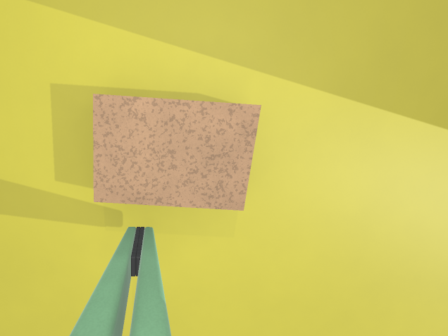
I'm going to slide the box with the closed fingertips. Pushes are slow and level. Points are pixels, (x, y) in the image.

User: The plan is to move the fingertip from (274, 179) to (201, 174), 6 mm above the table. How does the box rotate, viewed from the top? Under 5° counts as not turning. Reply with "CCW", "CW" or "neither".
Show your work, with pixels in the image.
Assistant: In the image, it goes mostly left.
The center of mass is at (172, 152).
The push's line passes below the center of mass.
Pushing left, below the center of mass, turns it clockwise.
Answer: CW
